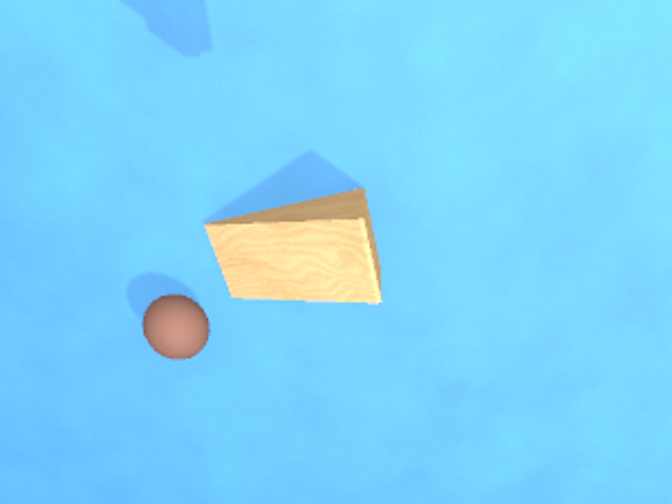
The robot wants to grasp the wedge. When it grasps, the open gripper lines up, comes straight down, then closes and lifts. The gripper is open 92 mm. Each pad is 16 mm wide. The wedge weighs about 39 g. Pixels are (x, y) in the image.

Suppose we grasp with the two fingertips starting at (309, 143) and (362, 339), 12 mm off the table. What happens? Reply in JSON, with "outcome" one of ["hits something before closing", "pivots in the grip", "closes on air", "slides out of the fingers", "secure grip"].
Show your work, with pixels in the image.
Way in: clear.
The fingers overlap it by 28 mm from their tips.
Width at the pads: 36 mm
Once gripped, the pads press on it head-on.
Weight: about 39 g
Center of mass: (315, 251), 10 mm horizontally from the middle of where it's gripped
The pads can hold that.
Answer: {"outcome": "secure grip"}
